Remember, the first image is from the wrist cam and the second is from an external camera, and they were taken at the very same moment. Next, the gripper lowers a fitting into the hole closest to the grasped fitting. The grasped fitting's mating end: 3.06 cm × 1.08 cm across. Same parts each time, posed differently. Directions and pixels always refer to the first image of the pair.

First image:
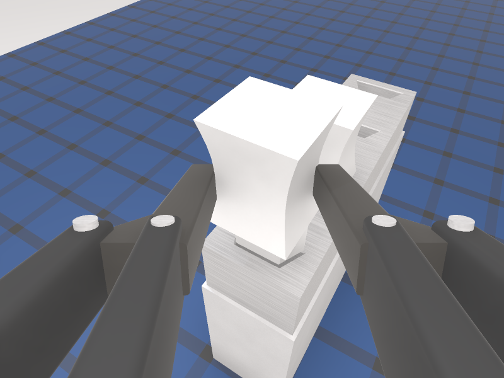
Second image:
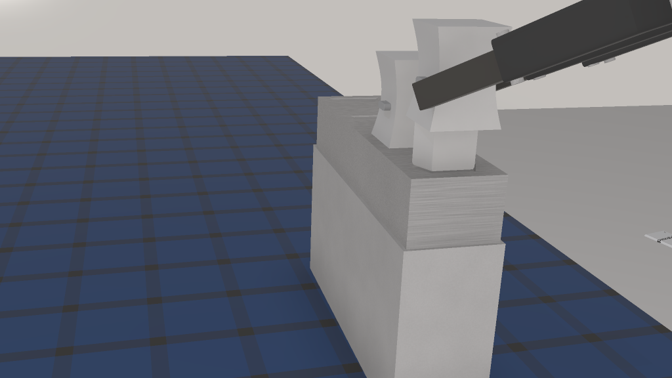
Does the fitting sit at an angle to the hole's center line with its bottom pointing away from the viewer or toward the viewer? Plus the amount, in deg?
0°

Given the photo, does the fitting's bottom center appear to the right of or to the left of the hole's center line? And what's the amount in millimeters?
0 mm

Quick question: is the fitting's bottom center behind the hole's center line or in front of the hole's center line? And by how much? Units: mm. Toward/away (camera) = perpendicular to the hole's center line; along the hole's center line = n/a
0 mm
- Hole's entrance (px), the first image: (263, 245)

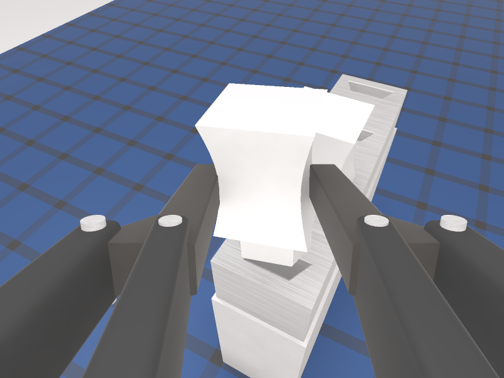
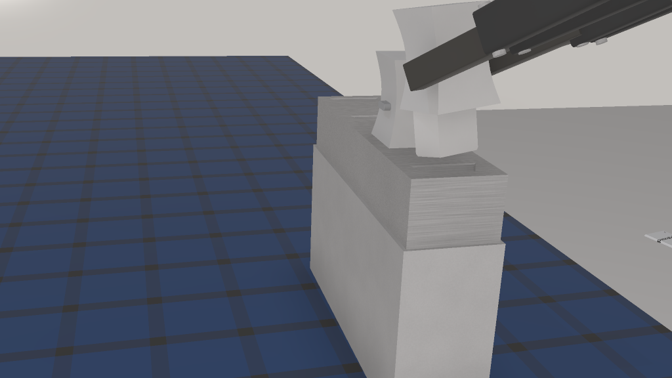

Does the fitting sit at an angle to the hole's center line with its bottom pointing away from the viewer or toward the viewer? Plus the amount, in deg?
Toward, 8°

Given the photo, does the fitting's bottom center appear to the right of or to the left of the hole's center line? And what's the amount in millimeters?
Left, 1 mm

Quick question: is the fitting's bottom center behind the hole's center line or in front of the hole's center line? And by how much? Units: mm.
In front, 2 mm
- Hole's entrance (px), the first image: (272, 258)

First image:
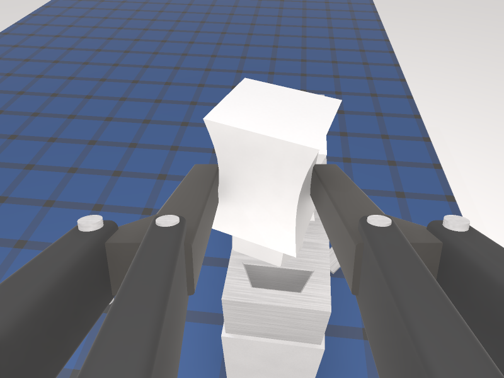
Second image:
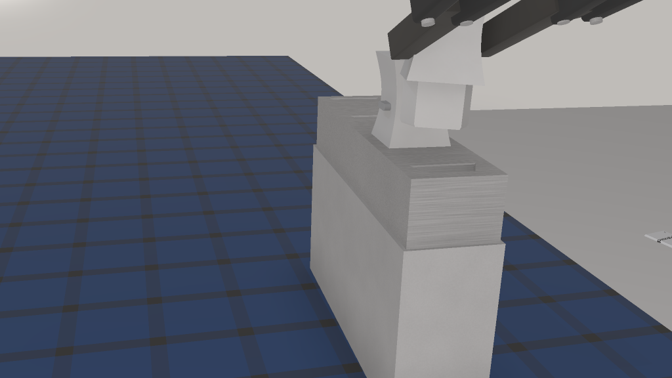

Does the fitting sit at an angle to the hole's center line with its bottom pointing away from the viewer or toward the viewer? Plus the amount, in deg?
Toward, 3°

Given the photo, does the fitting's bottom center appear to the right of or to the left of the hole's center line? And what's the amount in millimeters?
Left, 8 mm

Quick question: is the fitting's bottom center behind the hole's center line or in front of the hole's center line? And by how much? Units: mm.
Behind, 1 mm
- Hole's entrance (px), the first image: (277, 277)

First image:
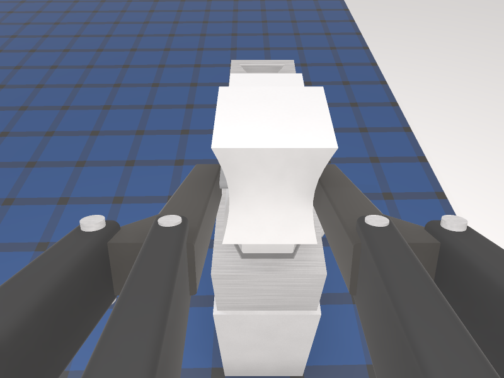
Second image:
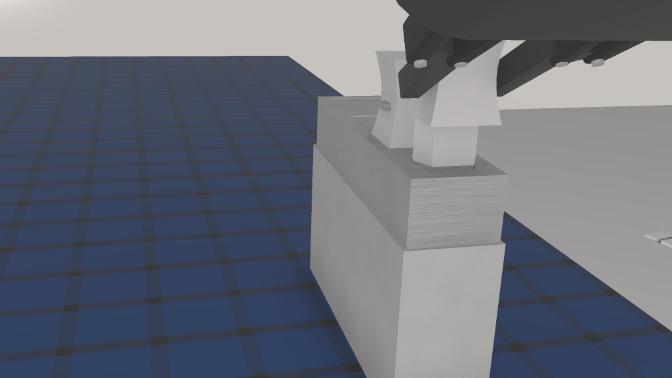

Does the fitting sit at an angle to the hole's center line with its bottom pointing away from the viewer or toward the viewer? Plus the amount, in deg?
0°

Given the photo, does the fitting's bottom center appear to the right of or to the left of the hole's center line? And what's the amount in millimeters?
0 mm

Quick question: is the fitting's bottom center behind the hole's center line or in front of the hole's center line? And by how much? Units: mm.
0 mm
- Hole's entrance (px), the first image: (267, 246)
